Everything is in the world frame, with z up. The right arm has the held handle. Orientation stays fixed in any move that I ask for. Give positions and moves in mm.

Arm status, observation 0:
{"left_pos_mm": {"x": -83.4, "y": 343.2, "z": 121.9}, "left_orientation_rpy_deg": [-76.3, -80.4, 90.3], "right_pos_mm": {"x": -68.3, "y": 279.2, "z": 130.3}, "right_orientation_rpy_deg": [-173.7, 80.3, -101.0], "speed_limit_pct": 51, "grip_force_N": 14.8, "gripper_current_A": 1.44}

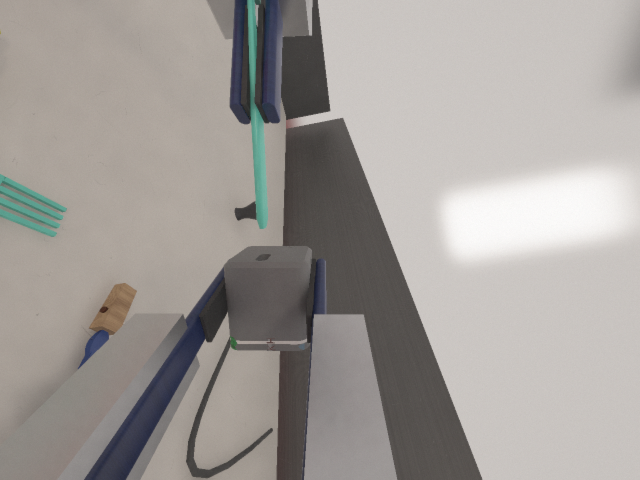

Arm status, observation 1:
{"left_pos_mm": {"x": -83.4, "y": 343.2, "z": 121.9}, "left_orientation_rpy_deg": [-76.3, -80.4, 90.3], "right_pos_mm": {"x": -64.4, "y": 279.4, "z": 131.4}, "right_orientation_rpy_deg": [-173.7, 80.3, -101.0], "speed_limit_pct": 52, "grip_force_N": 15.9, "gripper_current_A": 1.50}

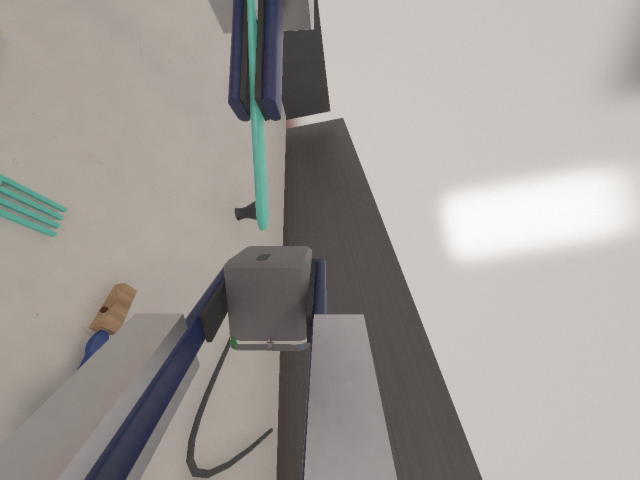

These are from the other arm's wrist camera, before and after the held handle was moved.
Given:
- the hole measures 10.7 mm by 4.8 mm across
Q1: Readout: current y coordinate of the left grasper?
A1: 343.2

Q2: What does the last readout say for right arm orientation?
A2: [-173.7, 80.3, -101.0]

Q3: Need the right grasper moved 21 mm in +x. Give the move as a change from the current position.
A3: {"x": 21.0, "y": 0.0, "z": 0.0}

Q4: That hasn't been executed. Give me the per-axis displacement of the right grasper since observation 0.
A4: {"x": 3.9, "y": 0.2, "z": 1.1}
